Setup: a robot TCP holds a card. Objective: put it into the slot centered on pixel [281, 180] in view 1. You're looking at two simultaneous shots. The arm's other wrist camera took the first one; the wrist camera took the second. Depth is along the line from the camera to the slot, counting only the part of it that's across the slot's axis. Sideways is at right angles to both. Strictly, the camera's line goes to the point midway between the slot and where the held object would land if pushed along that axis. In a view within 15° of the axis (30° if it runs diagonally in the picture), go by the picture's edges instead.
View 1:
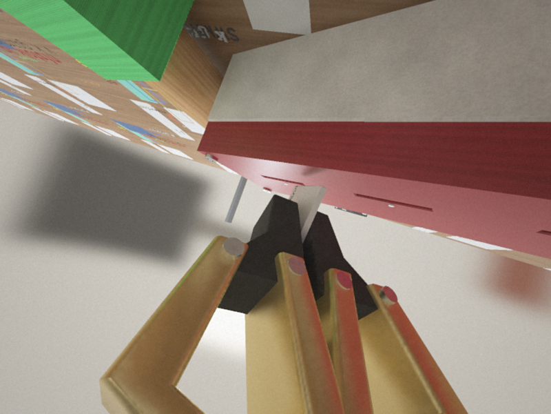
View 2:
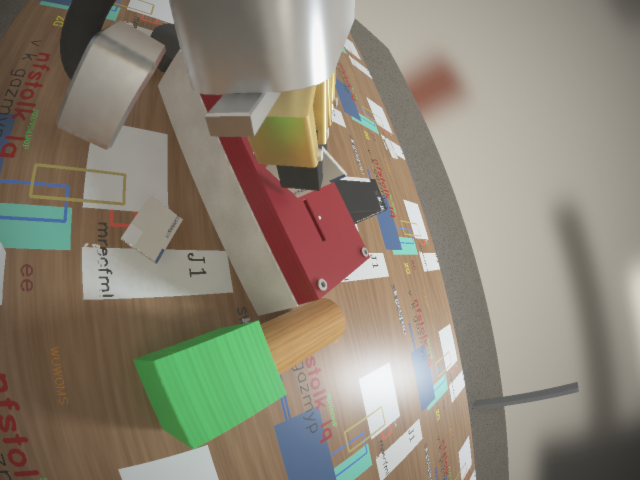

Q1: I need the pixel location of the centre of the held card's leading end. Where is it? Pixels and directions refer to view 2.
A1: (282, 181)
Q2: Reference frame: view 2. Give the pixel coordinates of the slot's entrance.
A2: (314, 219)
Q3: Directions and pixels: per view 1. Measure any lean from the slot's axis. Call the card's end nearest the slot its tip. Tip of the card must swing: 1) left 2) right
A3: 1
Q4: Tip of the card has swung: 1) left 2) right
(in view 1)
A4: 2
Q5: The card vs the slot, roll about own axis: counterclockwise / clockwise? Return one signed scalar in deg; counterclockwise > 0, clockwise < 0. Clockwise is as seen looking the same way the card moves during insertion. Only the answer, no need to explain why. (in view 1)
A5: 37.4
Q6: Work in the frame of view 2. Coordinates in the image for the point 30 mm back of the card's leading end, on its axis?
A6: (327, 159)
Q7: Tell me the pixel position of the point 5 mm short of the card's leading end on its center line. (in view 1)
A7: (302, 199)
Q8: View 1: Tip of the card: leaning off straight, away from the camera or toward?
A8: Toward
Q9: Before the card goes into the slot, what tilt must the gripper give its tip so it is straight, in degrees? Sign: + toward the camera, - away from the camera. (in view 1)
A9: -2.9°
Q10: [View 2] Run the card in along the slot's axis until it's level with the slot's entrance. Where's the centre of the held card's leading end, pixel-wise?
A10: (277, 185)
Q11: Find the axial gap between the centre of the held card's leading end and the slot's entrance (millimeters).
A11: 4.5 mm
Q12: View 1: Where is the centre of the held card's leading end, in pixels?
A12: (308, 186)
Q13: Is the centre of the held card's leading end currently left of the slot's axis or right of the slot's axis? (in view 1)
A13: right
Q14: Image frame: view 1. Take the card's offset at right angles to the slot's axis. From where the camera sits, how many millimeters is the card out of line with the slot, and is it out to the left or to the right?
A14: 11.4 mm, to the right
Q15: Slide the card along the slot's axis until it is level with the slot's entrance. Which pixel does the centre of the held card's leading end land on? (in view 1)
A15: (312, 175)
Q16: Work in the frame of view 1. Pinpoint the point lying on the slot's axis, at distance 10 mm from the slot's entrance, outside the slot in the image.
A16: (274, 199)
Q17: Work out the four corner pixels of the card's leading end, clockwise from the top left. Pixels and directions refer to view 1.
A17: (294, 185), (321, 185), (327, 188), (298, 187)
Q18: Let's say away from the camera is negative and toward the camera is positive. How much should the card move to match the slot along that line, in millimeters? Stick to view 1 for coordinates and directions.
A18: -26.6 mm
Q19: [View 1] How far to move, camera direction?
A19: 26.6 mm away from the camera.
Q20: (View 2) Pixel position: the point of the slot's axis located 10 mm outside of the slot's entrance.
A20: (327, 213)
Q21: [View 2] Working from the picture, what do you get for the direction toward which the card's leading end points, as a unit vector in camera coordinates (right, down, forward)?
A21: [-0.74, 0.23, 0.64]
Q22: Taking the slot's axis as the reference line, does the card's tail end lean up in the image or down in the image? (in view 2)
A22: down
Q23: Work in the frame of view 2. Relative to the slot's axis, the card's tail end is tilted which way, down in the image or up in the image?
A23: down
